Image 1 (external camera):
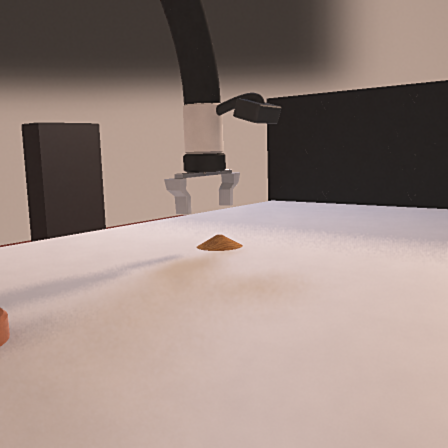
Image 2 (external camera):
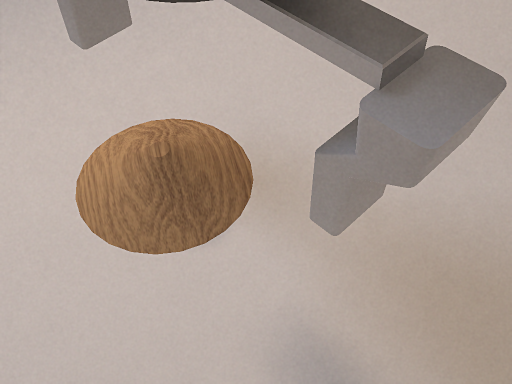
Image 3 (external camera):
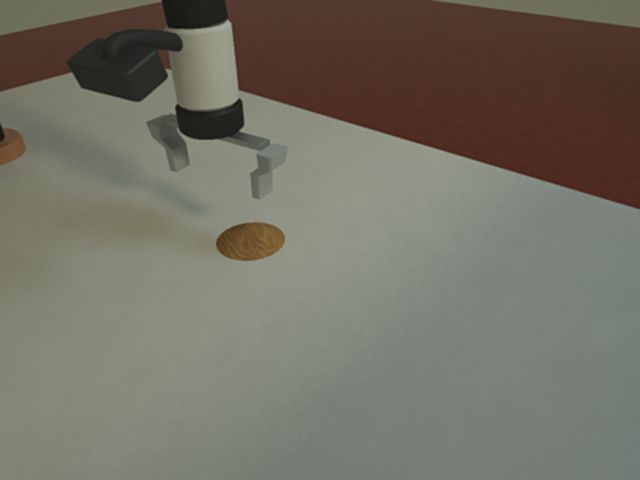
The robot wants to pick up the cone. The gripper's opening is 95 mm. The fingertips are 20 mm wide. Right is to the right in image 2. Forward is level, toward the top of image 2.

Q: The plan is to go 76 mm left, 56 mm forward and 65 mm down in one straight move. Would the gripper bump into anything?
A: Yes
